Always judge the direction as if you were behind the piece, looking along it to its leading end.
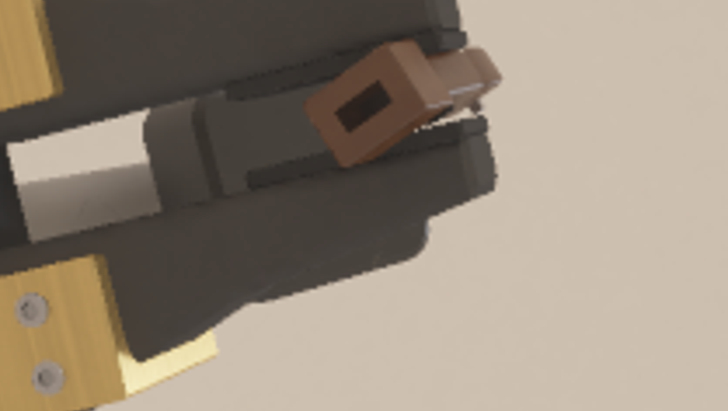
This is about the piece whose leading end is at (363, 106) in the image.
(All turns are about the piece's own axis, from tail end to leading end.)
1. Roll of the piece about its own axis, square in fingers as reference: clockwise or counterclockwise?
Clockwise
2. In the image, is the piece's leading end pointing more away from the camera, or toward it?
Toward
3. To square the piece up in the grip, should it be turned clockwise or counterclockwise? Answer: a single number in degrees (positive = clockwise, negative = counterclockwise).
-20.6
